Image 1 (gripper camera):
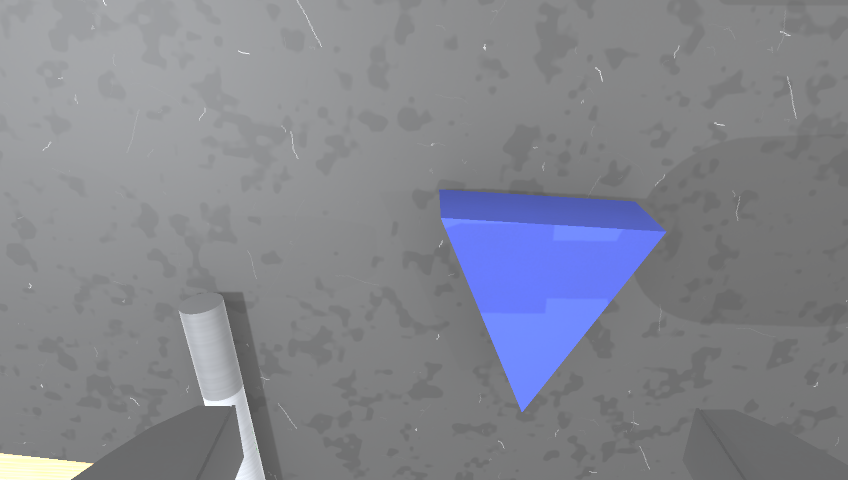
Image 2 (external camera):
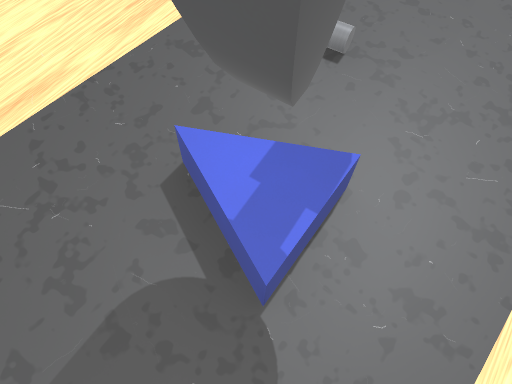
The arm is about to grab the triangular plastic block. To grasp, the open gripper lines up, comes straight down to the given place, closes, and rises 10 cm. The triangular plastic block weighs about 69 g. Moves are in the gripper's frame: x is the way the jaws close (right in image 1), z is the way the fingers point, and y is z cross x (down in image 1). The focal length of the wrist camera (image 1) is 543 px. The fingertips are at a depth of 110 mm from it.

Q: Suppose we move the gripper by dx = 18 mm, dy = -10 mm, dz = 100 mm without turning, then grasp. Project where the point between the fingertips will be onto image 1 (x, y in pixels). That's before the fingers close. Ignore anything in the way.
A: (497, 212)

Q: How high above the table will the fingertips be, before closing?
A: 2 mm

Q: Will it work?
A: No

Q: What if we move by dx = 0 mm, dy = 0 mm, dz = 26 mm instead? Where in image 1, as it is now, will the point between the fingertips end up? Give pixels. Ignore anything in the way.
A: (457, 356)

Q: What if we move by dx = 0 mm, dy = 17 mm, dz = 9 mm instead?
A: (459, 461)

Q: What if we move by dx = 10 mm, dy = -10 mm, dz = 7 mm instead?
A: (511, 372)

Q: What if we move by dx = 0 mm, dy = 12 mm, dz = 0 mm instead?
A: (461, 477)
